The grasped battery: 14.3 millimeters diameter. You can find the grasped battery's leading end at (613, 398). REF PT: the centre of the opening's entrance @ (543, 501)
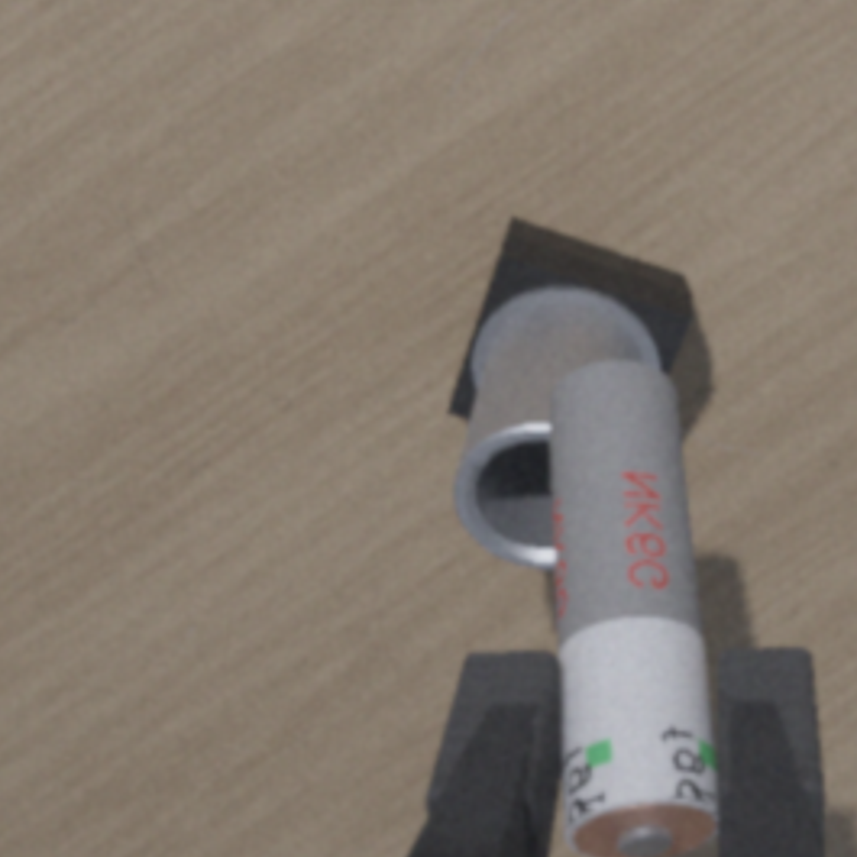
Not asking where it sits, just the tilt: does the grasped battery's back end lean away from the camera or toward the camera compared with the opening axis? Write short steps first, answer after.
If it were straight, the grasped battery would be seen about 34° from end-on
It's seen about 52° from end-on
Its back end leans 52 - 34 = 18° away from the camera, so its tip points toward the camera
So: away
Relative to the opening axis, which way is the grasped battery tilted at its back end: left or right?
right
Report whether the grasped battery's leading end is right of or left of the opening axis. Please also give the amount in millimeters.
right, 6.2 mm
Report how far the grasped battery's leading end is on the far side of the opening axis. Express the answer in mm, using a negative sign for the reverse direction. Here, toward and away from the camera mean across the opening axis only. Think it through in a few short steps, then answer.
Tip at (613, 398), opening at (543, 501)
Gap along the axis ≈ 3.7 mm
Pushed straight in, it lands at (615, 381)
Its miss has a component of 129.5 px toward the camera
Scale that way ≈ 6.92 px/mm
Offset = 129.5 / 6.92 = 18.7 mm
So: -18.7
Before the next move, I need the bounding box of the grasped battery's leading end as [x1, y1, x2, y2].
[549, 358, 676, 436]
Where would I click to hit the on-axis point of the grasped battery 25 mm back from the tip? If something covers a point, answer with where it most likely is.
(627, 592)
